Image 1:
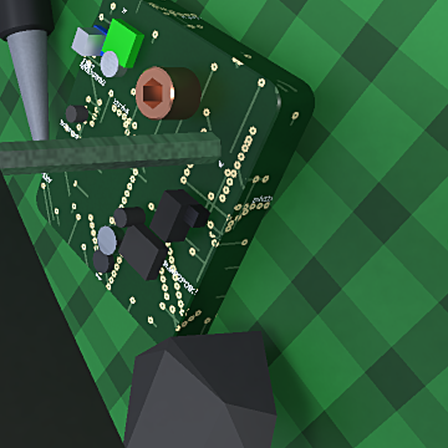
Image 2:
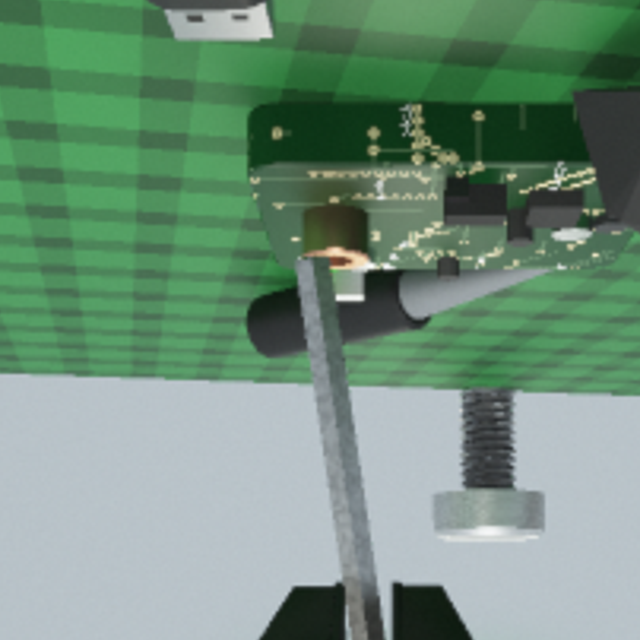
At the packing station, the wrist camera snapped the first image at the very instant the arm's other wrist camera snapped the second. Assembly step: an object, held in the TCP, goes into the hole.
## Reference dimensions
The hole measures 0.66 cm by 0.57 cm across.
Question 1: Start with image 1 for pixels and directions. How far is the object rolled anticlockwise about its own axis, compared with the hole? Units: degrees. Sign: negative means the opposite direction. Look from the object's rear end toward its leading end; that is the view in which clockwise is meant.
0

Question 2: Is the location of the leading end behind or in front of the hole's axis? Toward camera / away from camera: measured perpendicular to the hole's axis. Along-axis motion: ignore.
In front

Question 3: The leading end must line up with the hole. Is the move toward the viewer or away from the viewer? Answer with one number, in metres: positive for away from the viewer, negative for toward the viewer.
0.0224

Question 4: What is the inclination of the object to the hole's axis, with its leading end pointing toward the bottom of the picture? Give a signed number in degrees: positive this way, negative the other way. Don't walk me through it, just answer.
-2

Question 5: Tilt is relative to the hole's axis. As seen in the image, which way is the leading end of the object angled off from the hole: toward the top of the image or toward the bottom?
top

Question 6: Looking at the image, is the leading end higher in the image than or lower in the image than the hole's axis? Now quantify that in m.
0.0106 m lower

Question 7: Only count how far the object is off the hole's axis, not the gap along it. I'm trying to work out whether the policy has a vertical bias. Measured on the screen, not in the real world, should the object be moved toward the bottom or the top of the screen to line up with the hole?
Top

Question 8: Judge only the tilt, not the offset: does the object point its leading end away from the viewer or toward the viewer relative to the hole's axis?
Toward

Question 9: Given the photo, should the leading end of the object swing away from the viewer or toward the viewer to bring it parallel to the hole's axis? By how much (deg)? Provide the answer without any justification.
13 degrees away
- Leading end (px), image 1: (214, 147)
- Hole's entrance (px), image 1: (152, 93)
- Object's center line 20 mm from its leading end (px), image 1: (112, 152)
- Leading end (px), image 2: (312, 257)
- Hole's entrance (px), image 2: (335, 261)
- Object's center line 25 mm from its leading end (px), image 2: (337, 428)
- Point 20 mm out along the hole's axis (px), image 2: (335, 379)
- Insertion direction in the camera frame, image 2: [0.00, -0.99, 0.14]
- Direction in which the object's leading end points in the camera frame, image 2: [-0.14, -0.99, -0.04]
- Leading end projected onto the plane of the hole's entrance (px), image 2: (312, 213)
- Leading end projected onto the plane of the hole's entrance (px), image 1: (241, 146)

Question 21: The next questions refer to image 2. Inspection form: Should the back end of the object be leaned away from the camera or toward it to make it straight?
The back end should be leaned 10° toward the camera.

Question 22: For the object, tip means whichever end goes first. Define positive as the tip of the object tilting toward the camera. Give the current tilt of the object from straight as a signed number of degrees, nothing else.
10

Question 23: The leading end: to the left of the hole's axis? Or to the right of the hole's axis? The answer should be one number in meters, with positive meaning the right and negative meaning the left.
-0.0036

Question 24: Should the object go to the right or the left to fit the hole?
It should go to the right.
